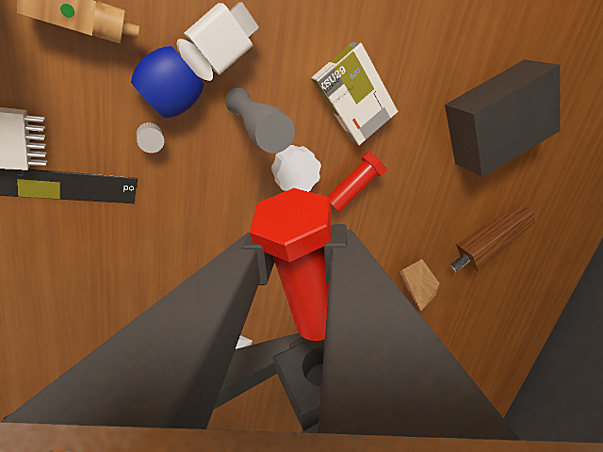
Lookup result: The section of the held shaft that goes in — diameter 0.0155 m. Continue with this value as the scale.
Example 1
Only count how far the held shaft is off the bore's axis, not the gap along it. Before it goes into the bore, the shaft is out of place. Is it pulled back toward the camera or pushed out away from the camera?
Pushed out
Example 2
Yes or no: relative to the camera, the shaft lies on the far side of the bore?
Yes
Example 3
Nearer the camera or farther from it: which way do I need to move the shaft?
Nearer the camera.
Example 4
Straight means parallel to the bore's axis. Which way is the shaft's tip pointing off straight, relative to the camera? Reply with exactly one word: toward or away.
toward
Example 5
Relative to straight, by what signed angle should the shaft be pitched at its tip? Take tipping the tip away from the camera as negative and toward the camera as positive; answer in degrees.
-2.8°
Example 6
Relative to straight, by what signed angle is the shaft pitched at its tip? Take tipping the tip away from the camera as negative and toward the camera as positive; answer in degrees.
+2.8°
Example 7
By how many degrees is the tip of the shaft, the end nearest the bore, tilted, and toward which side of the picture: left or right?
4.3° to the right
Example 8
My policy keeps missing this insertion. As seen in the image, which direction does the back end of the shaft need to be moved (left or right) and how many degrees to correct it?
Right, 4.3 degrees
